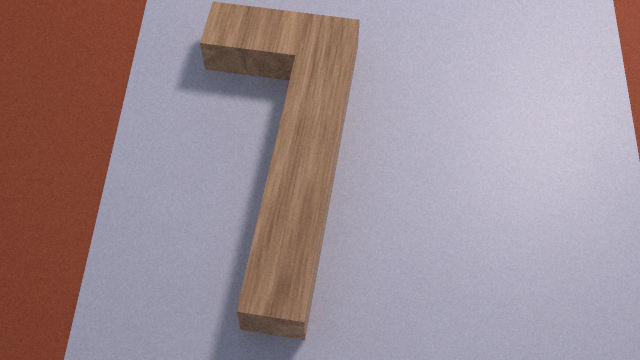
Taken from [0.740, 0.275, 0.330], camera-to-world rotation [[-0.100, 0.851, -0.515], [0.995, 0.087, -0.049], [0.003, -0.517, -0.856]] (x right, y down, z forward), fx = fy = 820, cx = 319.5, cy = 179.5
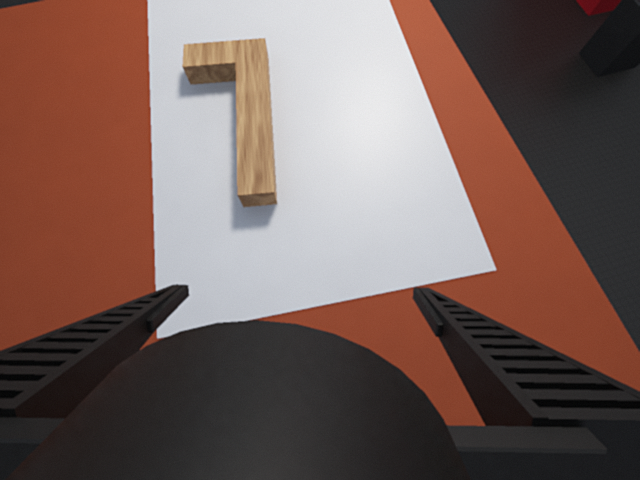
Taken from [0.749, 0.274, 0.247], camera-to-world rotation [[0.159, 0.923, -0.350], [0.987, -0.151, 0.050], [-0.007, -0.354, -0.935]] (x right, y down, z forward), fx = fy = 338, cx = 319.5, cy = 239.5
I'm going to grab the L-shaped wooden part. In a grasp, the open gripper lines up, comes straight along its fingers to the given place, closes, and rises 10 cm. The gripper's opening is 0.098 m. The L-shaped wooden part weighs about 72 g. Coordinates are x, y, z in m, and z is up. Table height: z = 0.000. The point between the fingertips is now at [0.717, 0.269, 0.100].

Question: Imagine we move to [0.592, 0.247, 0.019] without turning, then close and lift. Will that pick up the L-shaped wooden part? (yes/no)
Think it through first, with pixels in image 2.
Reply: Open fingertips: [195, 162] and [319, 163]
Their height above the table: 0.019 m
Way in: clear.
The fingers overlap it by 0.004 m from their tips.
Width at the pads: 0.027 m
Once gripped, the pads press on it about 10° from head-on.
Weight: about 72 g
Center of mass: [244, 103]
The pads can hold that.
Answer: yes

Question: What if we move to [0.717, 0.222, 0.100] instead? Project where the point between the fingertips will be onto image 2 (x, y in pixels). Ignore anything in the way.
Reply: [191, 308]

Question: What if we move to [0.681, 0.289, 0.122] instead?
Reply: [333, 188]

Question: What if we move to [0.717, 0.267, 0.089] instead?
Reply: [298, 297]

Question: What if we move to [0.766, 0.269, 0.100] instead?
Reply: [318, 416]

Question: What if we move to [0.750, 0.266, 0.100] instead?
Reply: [305, 374]

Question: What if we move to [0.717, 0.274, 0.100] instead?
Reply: [311, 289]

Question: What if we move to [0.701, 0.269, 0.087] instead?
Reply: [297, 265]
